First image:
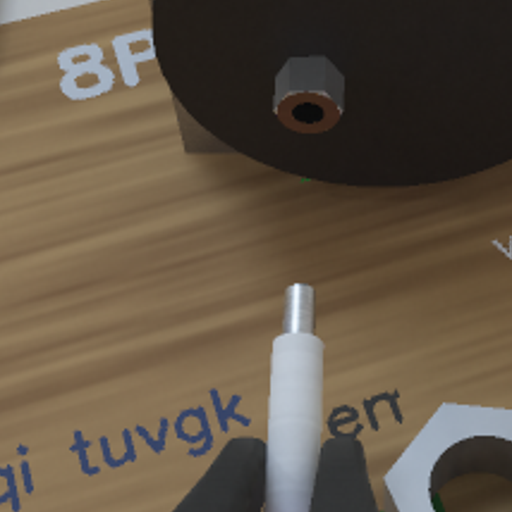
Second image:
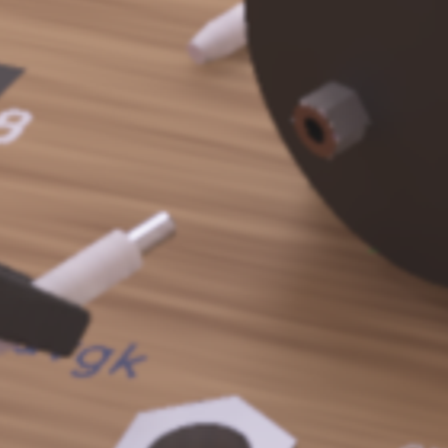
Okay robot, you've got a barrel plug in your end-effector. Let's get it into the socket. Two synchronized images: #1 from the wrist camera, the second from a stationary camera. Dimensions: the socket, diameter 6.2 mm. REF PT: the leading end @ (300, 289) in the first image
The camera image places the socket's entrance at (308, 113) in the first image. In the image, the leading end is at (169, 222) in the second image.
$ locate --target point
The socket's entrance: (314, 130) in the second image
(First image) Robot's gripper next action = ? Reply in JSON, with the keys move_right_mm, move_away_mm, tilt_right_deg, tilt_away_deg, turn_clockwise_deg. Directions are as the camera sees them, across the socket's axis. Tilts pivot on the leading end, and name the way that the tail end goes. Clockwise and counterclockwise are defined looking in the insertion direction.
{"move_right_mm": -0.1, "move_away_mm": -0.2, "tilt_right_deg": 0, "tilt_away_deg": 0, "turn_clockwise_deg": 0}
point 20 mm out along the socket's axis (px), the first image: (304, 198)
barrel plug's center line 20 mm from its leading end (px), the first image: (296, 393)
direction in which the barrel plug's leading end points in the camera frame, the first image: [-0.01, -0.85, 0.53]
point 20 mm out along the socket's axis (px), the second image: (241, 175)
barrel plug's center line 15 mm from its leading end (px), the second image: (110, 260)
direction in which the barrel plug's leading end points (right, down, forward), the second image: [0.62, -0.47, 0.62]
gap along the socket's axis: 39.2 mm
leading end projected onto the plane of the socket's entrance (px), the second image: (315, 131)
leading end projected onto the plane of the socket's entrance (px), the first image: (308, 113)
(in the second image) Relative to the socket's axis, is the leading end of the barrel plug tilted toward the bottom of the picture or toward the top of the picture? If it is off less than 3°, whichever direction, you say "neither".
neither
